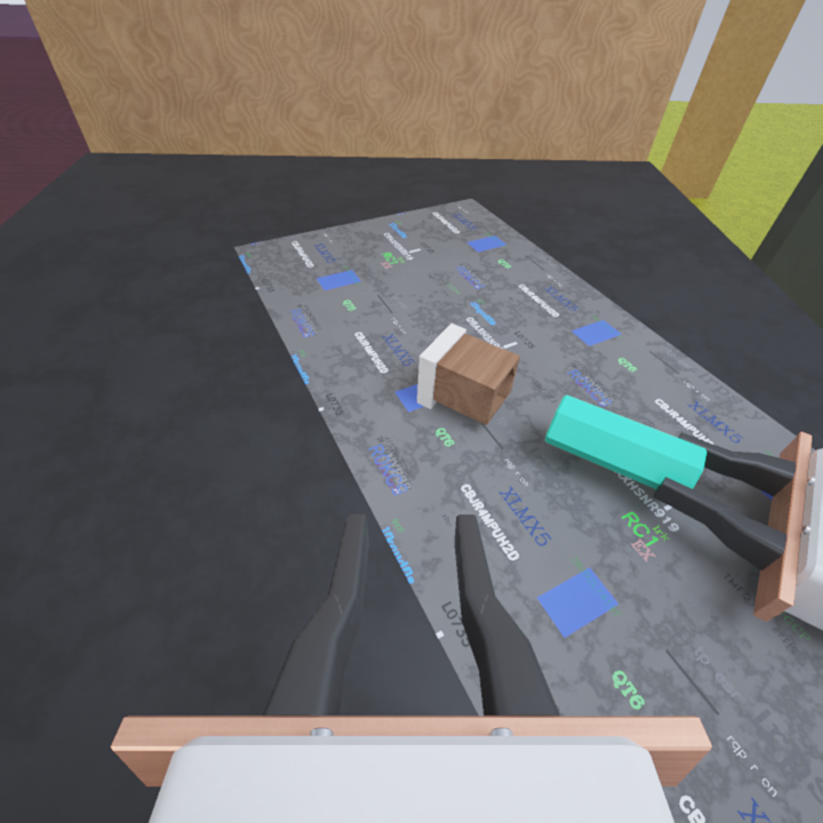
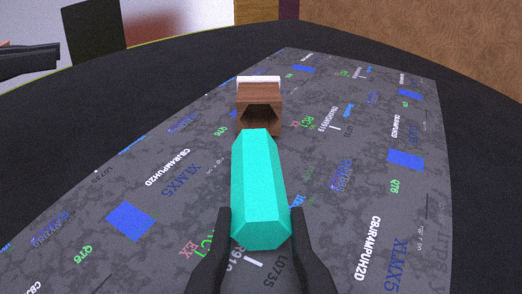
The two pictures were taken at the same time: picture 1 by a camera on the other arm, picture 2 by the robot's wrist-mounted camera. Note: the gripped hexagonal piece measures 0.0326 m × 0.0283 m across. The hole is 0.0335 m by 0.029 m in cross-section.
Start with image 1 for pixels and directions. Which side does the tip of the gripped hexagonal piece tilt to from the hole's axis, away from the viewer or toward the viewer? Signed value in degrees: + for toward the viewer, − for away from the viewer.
2.1
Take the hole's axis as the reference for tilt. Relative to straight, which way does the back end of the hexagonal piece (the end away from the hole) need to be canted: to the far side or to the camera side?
Camera side
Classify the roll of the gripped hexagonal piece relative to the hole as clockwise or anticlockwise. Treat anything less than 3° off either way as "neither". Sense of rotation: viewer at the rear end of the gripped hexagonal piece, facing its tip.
neither
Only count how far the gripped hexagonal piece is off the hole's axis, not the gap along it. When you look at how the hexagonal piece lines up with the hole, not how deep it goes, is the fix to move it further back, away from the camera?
Yes
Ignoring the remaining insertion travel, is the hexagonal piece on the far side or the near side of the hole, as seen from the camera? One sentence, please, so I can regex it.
It is on the near side.
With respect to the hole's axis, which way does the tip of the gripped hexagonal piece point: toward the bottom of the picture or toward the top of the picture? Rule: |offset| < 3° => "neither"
neither
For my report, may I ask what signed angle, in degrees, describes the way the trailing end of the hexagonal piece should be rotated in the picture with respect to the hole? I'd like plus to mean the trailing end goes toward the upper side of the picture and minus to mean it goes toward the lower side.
-2.0°
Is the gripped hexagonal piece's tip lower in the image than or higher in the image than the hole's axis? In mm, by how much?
2.9 mm lower
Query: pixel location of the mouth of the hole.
(503, 390)
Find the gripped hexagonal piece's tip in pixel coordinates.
(554, 418)
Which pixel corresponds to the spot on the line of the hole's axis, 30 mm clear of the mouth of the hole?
(547, 410)
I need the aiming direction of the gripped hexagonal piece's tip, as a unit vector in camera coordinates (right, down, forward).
[-0.87, -0.39, 0.32]
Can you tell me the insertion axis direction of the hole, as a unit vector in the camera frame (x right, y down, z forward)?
[-0.84, -0.42, 0.35]
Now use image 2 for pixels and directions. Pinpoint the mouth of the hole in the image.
(259, 119)
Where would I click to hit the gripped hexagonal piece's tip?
(254, 144)
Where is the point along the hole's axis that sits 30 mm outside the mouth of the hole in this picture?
(259, 139)
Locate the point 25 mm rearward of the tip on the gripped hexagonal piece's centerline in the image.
(255, 166)
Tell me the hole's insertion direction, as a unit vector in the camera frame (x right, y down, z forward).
[-0.02, -0.59, 0.81]
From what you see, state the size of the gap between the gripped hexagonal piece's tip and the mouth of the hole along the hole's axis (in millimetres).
36.3
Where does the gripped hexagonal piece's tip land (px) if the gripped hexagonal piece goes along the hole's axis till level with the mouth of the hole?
(254, 119)
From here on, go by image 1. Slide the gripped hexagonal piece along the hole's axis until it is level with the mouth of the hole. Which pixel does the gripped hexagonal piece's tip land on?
(500, 394)
